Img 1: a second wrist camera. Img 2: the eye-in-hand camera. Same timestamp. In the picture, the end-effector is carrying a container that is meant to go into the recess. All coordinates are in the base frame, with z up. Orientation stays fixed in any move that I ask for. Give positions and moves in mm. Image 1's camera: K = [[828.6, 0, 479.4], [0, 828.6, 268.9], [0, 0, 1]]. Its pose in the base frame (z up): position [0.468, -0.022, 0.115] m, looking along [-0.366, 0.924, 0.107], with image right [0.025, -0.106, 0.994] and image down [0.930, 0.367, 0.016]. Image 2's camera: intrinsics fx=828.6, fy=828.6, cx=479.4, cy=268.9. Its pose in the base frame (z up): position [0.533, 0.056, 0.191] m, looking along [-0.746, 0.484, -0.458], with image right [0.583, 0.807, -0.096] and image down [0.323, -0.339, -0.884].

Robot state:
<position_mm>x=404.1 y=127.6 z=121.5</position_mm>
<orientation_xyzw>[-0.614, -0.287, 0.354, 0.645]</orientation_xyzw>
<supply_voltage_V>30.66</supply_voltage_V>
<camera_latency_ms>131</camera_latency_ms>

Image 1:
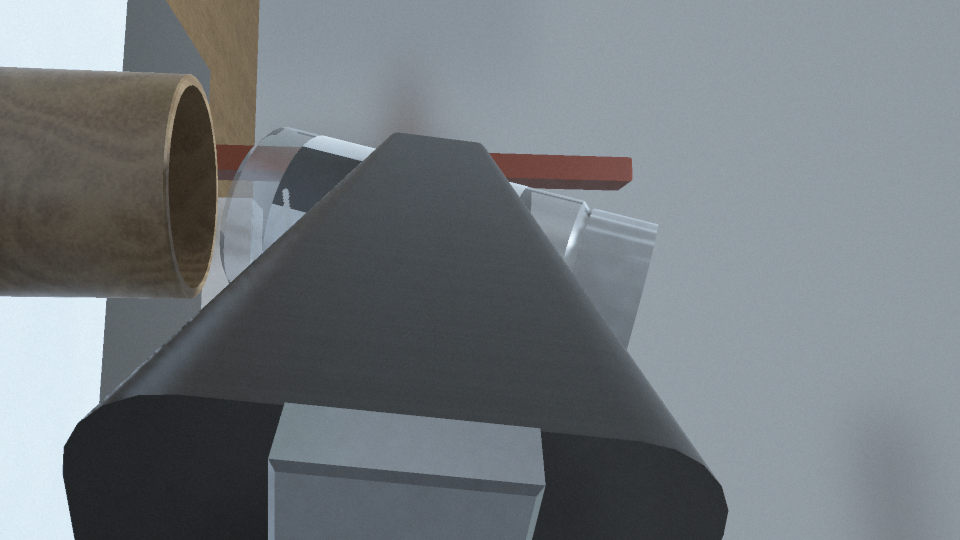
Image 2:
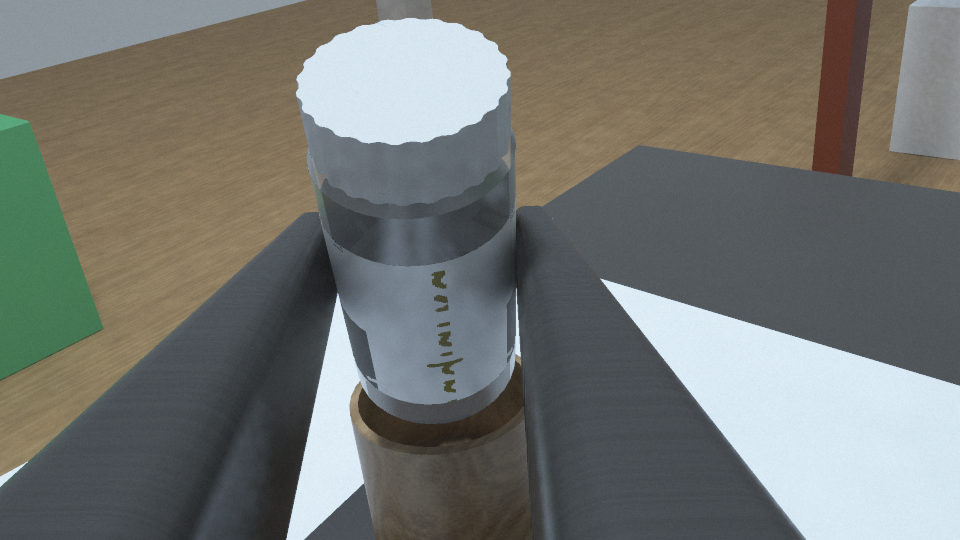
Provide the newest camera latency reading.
131 ms
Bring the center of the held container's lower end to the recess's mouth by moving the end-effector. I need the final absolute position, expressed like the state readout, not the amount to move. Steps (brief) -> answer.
Now at x=404.1 y=127.6 z=121.5
Move by x=-7.3 y=4.6 z=-14.4
x: 404.1 - 7.3 = 396.8
y: 127.6 + 4.6 = 132.2
z: 121.5 - 14.4 = 107.1
So: x=396.8 y=132.2 z=107.1
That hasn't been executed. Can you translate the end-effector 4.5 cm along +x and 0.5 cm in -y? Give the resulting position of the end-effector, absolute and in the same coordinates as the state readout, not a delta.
x=449.1 y=122.6 z=121.5
